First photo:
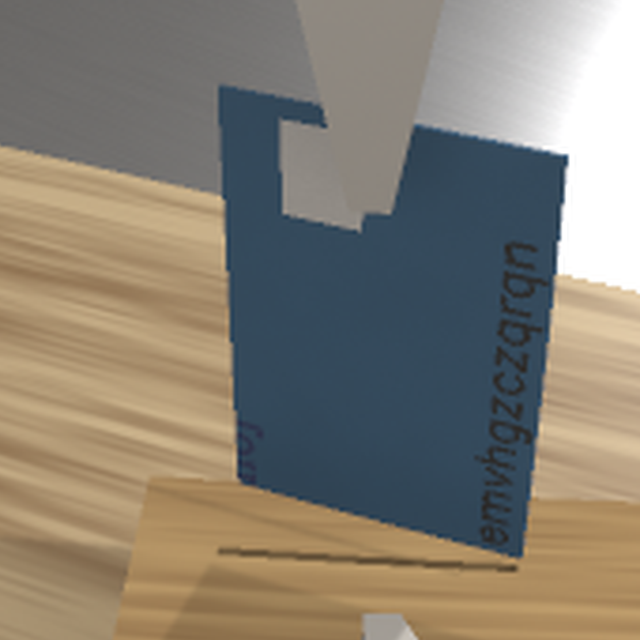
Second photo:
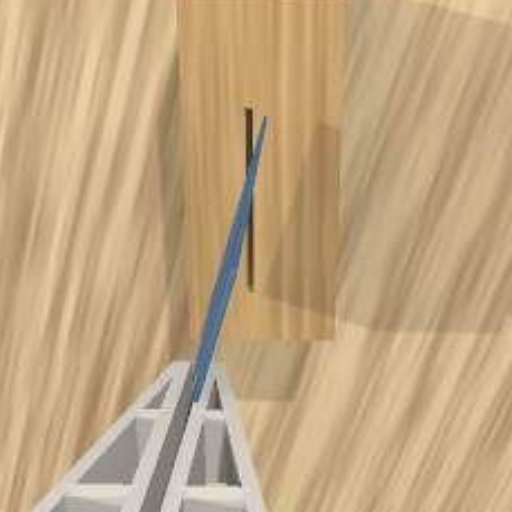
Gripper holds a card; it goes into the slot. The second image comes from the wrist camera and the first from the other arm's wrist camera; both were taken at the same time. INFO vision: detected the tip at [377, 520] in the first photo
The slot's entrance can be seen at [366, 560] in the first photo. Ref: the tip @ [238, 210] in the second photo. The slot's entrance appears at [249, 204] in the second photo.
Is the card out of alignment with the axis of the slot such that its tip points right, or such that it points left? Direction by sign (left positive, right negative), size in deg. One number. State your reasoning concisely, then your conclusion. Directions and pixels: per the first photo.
Tip at [377, 520]
50 mm back along its center line: [383, 308]
If it were straight, that would be at [383, 308]
The difference has a component of 0.0 px right
At about 6.28 px/mm, that's 0.0 / 6.28 = 0.0 mm
Its back end leans asin(0.0 / 50) = 0° that way
=> 0
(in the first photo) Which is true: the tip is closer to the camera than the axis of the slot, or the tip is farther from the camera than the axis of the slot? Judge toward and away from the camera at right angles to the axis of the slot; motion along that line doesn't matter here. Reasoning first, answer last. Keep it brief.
The first photo: tip at [377, 520], slot at [366, 560]
The second photo: tip at [238, 210], slot at [249, 204]
Let g be the gap along the axis, d the offset away from the first photo's camera, and s the offset to the right in the first photo
s ≈ 1.9 mm
In the first photo it looks 7.3 mm out along the axis: 0.65 g + 0.76 d = 7.3
In the second photo it looks -2.7 mm across the axis (right is positive): -0.97 d - 0.23 s = -2.7
Solving: g = 8.5 mm, d = 2.3 mm
=> farther
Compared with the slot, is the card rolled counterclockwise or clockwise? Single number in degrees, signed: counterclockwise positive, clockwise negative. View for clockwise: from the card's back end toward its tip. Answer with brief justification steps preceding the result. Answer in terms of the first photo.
Across its tip, its midline runs from [246, 484] to [514, 556]
Matched to the slot, that would run from [236, 511] to [520, 527]
So it's rolled about 16° clockwise
=> -16
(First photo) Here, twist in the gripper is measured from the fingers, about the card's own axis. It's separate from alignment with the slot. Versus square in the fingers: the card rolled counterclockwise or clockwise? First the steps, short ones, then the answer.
Across its tip, its midline runs from [246, 484] to [514, 556]
Square in the fingers, that would run from [236, 511] to [520, 527]
So it's rolled about 16° clockwise
=> clockwise
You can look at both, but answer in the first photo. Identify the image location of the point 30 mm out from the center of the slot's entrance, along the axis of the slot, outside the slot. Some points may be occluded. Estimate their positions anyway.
[369, 444]
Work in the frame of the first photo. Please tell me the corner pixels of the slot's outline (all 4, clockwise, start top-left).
[220, 547], [514, 564], [514, 572], [219, 554]
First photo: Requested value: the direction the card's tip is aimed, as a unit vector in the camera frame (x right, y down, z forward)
[0.01, 0.80, 0.60]
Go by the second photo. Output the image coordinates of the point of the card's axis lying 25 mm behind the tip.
[229, 251]
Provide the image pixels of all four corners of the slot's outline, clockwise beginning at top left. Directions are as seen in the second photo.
[245, 109], [252, 109], [254, 291], [247, 291]
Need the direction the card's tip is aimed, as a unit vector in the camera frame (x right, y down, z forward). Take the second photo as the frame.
[0.01, -0.34, 0.94]
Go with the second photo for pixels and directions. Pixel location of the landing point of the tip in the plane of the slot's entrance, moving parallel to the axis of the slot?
[241, 198]
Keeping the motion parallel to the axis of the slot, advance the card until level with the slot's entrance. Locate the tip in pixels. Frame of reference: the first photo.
[376, 551]
